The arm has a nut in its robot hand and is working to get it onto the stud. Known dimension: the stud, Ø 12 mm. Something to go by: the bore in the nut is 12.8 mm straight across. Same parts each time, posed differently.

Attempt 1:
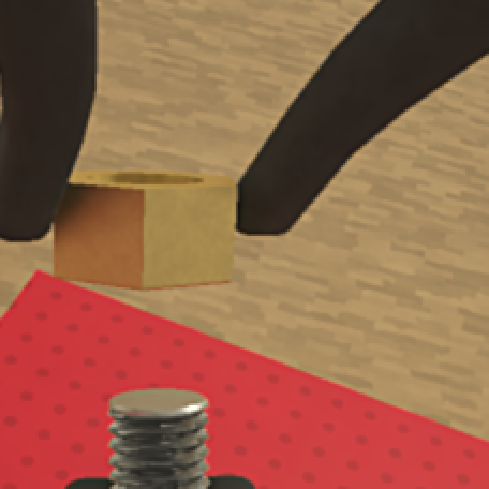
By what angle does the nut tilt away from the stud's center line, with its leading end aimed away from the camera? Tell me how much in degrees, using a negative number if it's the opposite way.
+5
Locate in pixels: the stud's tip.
(158, 399)
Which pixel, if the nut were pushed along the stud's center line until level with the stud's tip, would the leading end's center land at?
(146, 396)
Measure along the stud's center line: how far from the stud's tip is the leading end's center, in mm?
14.4 mm

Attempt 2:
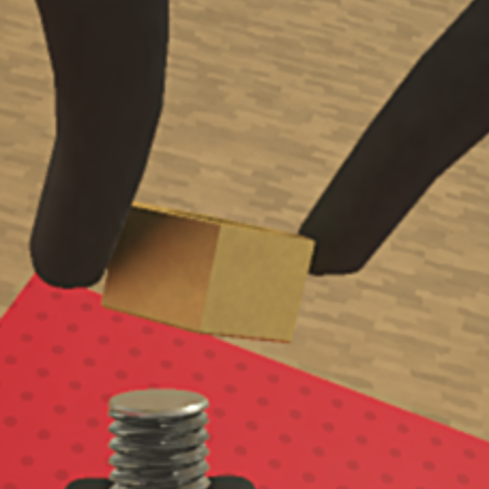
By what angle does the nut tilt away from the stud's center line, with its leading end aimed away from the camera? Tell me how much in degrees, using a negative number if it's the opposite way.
0
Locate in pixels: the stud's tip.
(158, 399)
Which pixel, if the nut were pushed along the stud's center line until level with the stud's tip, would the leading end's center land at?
(194, 416)
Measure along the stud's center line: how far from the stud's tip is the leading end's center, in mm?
10.6 mm
